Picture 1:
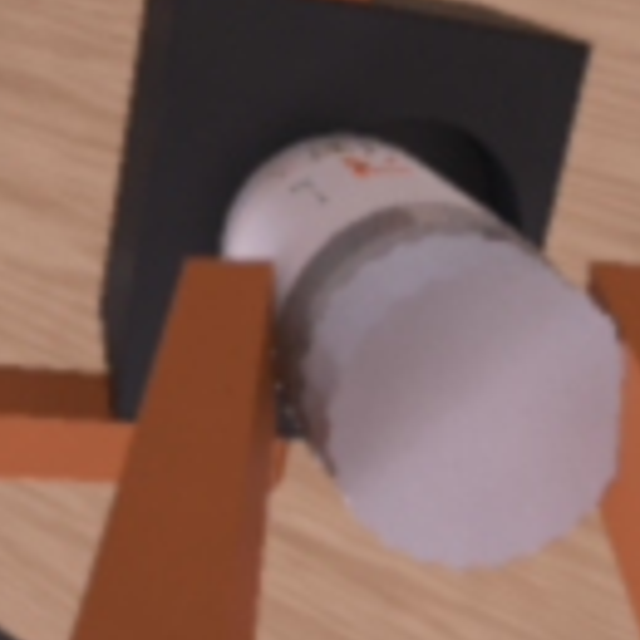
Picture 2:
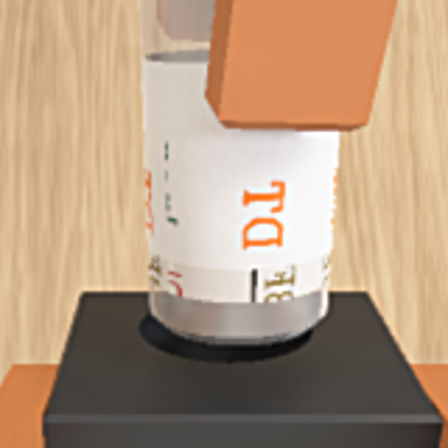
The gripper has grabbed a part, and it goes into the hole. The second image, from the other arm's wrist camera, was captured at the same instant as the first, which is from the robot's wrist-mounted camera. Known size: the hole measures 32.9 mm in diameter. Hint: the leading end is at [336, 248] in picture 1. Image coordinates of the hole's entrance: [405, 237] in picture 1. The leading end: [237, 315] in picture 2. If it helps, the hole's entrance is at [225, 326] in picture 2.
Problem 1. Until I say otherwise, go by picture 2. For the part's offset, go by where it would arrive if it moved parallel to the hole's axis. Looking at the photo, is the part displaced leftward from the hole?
No

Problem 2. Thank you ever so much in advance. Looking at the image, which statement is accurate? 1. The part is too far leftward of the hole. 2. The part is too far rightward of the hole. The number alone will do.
2

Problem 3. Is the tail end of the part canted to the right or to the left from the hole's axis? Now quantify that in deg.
1.2° left

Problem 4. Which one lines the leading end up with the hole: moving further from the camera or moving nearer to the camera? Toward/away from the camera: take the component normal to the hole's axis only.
further

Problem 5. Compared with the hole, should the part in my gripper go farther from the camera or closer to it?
It should go farther from the camera.

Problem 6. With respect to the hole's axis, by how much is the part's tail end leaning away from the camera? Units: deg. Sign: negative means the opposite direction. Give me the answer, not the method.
1.0
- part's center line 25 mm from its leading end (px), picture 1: [381, 301]
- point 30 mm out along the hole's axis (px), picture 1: [464, 301]
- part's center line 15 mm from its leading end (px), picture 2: [238, 230]
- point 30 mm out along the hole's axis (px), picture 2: [230, 164]
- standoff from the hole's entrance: 6.5 mm
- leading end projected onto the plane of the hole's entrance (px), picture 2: [236, 349]
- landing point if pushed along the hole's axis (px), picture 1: [327, 236]

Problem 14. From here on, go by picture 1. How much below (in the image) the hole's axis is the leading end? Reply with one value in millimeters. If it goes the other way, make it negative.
-0.6
